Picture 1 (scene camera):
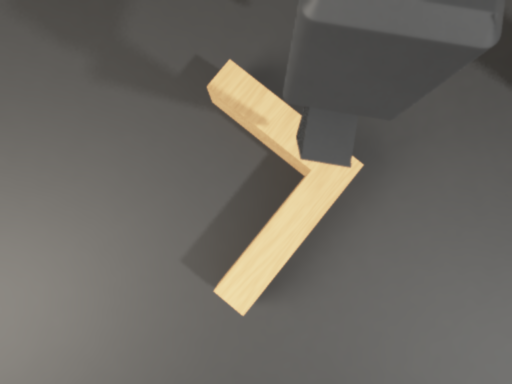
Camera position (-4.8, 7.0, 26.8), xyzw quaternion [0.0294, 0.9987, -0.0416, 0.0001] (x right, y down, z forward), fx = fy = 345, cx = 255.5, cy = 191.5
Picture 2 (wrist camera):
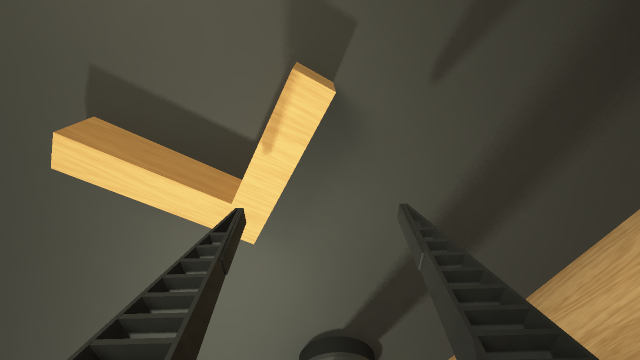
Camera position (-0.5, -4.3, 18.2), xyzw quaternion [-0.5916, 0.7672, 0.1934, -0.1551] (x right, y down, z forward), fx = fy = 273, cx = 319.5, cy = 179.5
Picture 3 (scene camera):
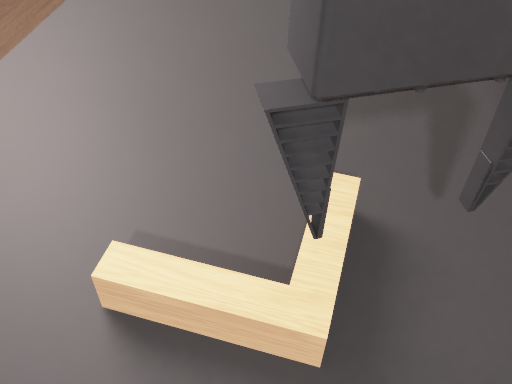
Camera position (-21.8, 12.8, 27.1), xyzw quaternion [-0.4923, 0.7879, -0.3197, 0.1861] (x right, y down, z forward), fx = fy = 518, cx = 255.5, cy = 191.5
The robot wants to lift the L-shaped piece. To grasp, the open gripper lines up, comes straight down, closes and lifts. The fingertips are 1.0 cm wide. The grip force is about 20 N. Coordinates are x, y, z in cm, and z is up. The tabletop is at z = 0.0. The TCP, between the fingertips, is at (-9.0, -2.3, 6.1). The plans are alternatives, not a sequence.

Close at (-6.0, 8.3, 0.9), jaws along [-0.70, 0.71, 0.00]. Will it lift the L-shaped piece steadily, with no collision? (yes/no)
yes

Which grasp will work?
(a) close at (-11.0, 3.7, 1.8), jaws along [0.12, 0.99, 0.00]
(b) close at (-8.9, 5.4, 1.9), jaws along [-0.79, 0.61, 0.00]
(b)

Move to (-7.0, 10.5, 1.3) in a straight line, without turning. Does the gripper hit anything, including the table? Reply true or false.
true

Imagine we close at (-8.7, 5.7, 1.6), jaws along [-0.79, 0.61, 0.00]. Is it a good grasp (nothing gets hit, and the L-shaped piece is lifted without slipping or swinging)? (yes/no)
yes

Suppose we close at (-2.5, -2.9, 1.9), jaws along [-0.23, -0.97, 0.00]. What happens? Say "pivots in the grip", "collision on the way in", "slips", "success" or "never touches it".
slips

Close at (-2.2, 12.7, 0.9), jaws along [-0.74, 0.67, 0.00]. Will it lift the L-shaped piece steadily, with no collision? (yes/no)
no

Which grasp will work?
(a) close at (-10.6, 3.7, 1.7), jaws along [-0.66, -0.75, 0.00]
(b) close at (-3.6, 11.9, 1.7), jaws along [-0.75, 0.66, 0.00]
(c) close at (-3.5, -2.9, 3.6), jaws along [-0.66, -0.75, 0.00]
(b)

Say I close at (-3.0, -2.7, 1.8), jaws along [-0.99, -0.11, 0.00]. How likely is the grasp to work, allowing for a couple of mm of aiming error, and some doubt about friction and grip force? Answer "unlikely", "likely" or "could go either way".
could go either way

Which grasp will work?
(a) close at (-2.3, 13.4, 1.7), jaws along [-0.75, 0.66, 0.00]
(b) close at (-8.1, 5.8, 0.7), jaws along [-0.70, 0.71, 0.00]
(b)

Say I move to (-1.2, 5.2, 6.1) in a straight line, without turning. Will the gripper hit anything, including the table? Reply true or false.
false

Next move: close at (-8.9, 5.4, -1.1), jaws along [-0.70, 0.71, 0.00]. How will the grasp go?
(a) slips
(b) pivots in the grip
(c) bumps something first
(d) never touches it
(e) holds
c
